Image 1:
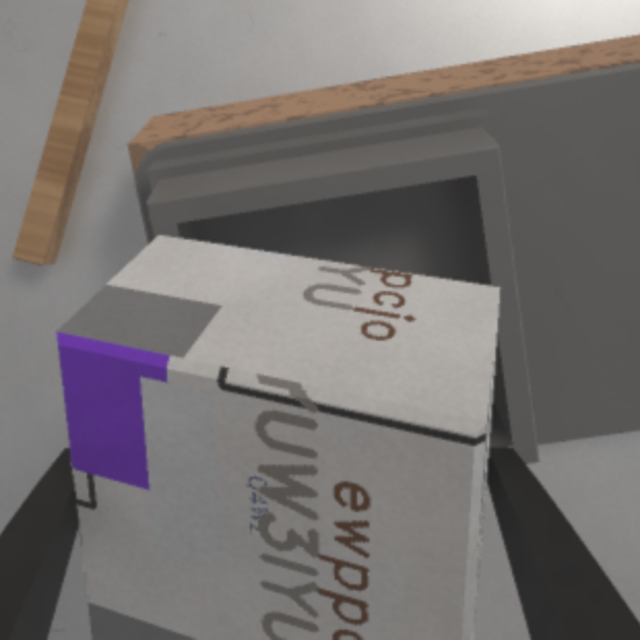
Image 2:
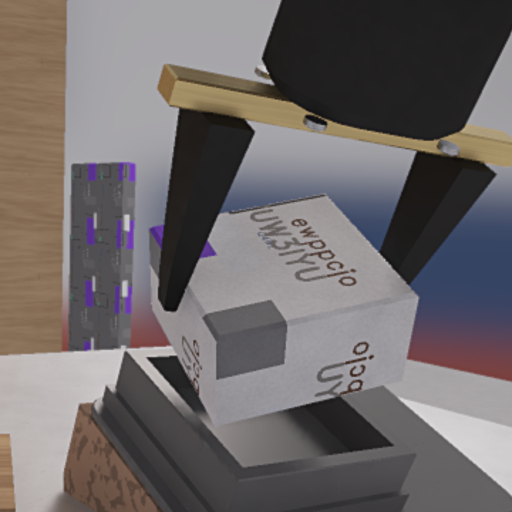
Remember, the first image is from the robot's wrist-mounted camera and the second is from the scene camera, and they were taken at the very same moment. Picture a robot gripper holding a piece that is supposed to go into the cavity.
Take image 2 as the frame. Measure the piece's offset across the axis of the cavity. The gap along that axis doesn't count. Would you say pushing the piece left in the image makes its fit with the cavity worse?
Yes

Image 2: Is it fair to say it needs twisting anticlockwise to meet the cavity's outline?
Yes

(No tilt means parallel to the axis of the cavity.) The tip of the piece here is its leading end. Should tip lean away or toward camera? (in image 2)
toward

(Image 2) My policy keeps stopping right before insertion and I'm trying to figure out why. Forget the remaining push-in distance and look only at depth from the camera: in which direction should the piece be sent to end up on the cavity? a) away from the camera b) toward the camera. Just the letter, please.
a

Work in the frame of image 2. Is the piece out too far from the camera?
No

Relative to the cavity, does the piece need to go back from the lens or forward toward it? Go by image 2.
Back from the lens, 3.8 mm.

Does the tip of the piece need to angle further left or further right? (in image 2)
Further left

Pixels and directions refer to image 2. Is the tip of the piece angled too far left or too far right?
Too far right

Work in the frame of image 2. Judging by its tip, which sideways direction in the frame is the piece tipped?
Right
